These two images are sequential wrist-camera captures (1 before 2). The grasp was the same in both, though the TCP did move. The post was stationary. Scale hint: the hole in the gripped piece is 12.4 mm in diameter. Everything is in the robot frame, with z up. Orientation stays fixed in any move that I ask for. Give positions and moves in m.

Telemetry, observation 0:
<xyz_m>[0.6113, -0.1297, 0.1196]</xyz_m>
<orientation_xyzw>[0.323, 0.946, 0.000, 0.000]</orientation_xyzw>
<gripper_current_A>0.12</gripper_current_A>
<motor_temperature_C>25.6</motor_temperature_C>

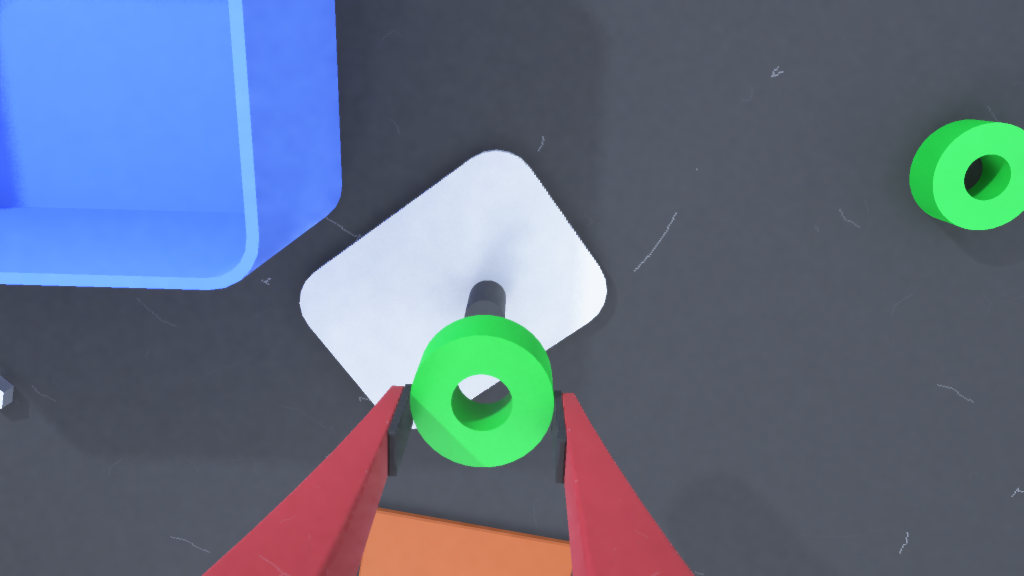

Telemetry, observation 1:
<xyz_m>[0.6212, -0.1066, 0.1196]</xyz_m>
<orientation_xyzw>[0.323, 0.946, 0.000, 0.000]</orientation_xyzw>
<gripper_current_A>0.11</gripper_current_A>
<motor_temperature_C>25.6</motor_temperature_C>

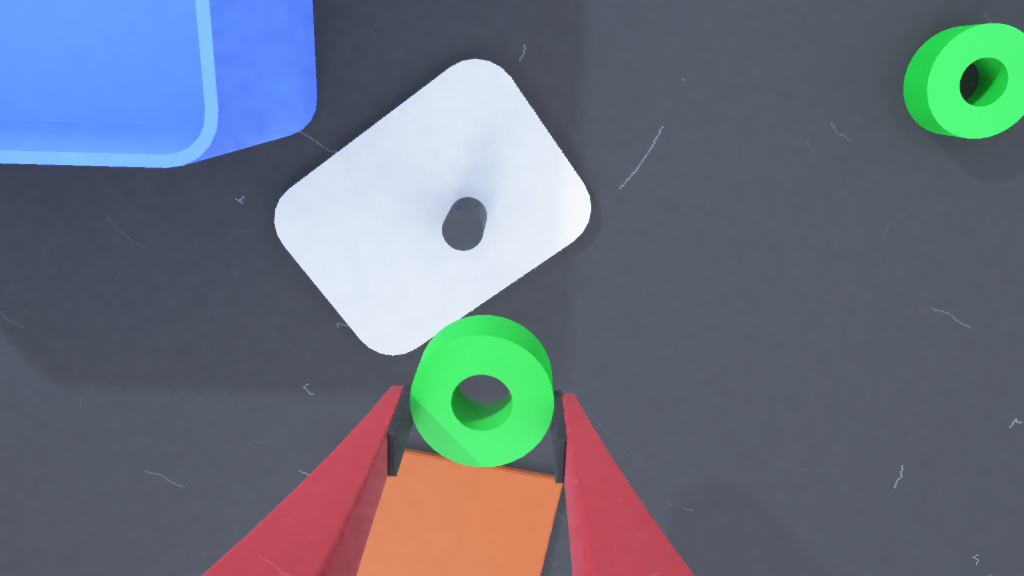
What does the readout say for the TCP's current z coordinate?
0.1196

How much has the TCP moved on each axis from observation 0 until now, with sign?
[0.0099, 0.0231, 0.0000]
